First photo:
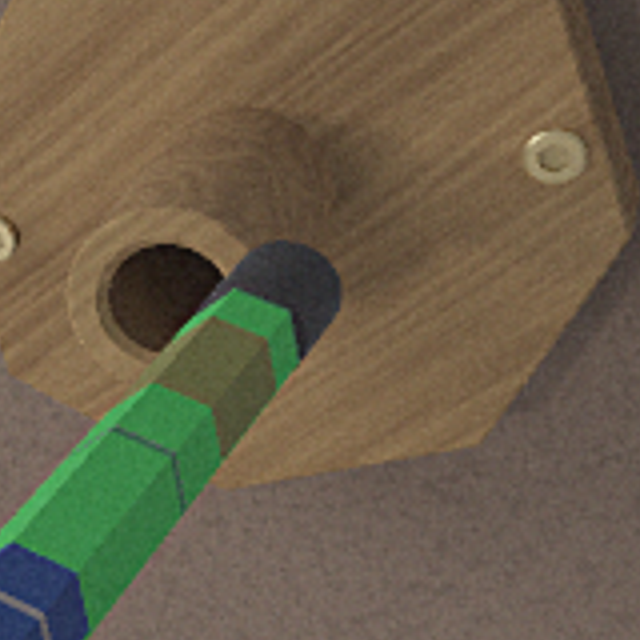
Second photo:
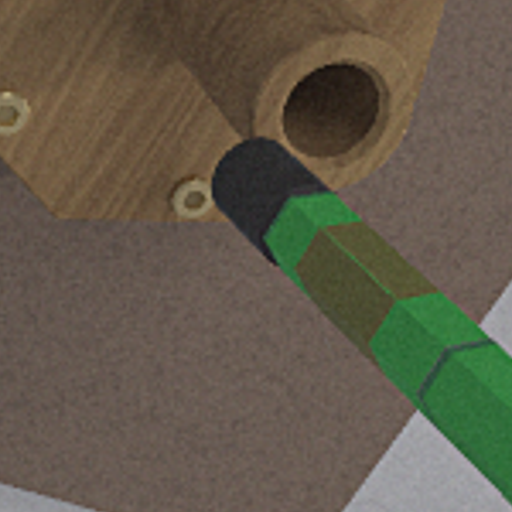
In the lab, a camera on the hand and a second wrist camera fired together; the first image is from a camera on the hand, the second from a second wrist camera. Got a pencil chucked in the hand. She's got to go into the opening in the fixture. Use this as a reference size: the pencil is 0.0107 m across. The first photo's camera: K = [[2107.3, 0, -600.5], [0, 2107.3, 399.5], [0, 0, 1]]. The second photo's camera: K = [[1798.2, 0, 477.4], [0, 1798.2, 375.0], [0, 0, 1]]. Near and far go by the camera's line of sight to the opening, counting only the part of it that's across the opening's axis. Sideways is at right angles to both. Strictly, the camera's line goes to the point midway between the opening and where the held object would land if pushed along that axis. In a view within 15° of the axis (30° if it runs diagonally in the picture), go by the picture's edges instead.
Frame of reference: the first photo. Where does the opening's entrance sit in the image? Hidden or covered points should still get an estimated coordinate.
(166, 303)
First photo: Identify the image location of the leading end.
(289, 286)
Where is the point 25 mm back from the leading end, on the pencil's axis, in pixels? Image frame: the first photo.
(212, 379)
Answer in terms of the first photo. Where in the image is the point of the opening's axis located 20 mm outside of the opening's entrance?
(120, 374)
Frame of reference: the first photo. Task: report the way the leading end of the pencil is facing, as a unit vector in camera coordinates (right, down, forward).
[0.59, -0.39, 0.71]
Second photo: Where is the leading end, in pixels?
(248, 175)
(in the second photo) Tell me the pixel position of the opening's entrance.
(334, 115)
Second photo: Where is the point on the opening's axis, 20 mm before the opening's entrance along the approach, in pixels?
(405, 197)
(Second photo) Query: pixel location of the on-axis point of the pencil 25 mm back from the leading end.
(350, 273)
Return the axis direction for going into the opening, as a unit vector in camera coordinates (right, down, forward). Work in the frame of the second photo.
[-0.45, -0.56, 0.70]
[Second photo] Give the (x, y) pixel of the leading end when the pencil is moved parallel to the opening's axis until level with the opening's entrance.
(246, 173)
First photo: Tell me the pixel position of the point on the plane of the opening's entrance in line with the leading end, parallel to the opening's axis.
(290, 285)
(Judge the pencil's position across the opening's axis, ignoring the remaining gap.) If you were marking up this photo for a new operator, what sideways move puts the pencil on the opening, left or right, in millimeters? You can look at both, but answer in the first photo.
Left, 10 mm
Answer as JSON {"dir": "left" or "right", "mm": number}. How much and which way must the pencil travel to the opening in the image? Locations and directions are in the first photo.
{"dir": "left", "mm": 10}
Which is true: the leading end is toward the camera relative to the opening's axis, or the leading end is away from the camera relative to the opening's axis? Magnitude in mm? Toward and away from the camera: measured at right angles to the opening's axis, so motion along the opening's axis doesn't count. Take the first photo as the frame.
8 mm toward
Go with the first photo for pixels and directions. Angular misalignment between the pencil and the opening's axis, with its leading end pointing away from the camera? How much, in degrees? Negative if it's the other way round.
-3.2
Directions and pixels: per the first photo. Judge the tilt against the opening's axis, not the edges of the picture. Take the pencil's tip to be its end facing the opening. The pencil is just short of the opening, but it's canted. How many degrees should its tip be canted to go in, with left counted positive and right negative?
+4.7°
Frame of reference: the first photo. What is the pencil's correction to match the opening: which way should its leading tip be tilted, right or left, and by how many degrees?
Left, 4.7 degrees
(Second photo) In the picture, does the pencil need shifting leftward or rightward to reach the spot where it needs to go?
It needs shifting rightward.
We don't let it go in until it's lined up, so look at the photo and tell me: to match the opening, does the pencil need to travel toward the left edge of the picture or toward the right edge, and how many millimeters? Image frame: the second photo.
Toward the right edge, 12 mm
